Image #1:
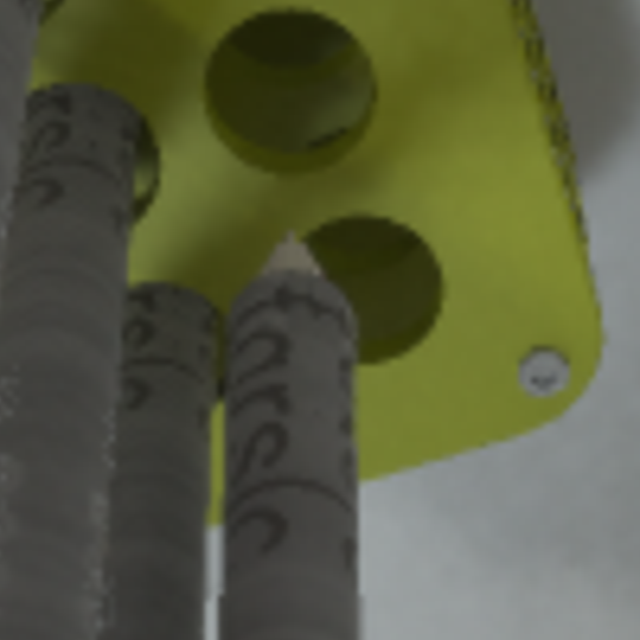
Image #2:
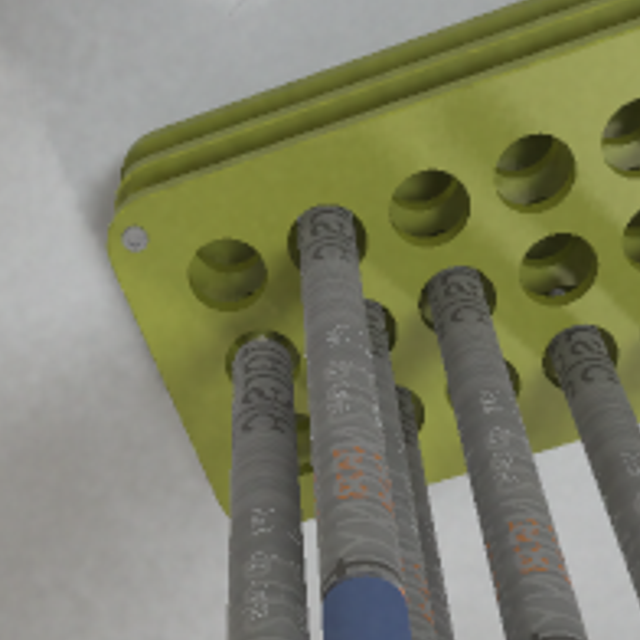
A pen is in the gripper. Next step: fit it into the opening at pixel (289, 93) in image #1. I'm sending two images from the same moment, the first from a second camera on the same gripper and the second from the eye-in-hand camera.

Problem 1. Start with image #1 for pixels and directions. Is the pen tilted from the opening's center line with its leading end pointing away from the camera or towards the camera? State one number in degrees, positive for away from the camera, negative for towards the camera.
-5
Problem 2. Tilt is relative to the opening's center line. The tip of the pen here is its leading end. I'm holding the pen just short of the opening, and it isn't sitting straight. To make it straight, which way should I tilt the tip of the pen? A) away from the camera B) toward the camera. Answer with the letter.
A
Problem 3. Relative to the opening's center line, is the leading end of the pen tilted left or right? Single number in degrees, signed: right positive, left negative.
0
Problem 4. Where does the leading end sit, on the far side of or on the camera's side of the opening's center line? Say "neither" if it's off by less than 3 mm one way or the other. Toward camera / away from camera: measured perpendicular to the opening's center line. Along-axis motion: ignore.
far side
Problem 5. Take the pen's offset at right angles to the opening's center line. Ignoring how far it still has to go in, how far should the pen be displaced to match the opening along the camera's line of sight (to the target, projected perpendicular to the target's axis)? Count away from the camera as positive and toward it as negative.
-7.8 mm
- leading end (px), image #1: (291, 235)
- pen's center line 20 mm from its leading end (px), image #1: (290, 403)
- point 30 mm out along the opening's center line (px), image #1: (290, 302)
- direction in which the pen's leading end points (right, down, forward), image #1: [0.00, -0.75, 0.66]
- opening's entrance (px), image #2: (262, 364)
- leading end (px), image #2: (262, 338)
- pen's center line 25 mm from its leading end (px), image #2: (263, 406)
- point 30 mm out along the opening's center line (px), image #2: (263, 463)
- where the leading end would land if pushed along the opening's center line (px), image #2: (261, 320)
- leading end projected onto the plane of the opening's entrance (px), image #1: (291, 196)
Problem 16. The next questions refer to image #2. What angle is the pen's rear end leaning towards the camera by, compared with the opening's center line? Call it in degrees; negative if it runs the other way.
5
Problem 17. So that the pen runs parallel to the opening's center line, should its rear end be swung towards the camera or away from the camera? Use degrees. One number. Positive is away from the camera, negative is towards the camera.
5
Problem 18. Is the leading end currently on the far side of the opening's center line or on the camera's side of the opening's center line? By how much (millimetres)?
7.8 mm to the camera's side
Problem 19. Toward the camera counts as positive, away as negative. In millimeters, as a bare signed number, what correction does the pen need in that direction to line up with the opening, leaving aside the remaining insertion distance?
-7.8
